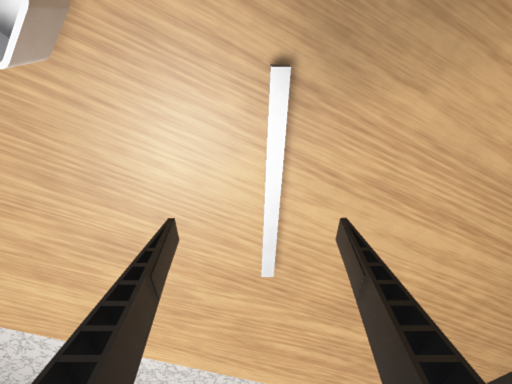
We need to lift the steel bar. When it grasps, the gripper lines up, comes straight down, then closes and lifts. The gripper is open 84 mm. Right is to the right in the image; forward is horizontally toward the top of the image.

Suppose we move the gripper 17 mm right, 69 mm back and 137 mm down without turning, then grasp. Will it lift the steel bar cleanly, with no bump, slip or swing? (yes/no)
yes

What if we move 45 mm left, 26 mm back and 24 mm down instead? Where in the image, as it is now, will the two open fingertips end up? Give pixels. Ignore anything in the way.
(125, 235) and (253, 235)

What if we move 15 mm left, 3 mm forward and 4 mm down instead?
(149, 219) and (307, 219)

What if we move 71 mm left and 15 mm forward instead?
(28, 206) and (198, 205)

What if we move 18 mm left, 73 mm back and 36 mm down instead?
(180, 269) and (287, 269)

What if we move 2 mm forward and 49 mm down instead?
(194, 178) and (319, 177)

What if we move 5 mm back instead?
(178, 236) and (335, 236)

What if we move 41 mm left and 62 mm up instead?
(7, 351) and (259, 351)

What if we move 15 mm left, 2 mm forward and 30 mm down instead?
(164, 194) and (300, 194)
